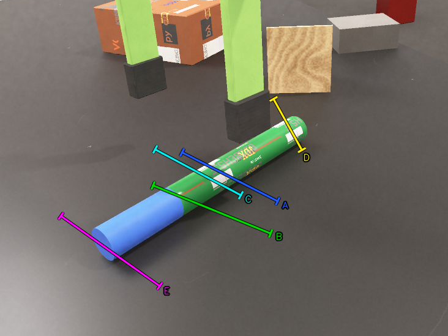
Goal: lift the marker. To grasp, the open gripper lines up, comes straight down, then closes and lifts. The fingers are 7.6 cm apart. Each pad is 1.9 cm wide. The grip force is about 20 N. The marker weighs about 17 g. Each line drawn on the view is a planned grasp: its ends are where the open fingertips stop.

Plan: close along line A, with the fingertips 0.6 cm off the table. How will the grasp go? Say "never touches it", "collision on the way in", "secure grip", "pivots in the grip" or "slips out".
secure grip
